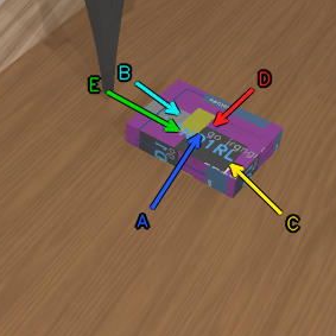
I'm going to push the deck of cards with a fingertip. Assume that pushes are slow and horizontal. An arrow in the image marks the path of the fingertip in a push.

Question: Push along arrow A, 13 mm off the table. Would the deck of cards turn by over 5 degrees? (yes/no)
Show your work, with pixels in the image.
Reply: The push goes from (152, 207) to (198, 136).
In the image, it goes mostly up.
The center of mass is at (203, 134). Projected to the push's height, it's at (204, 130).
The push's line passes through the center of mass.
Pushing up, through the center of mass, slides it with almost no turn.
Answer: no
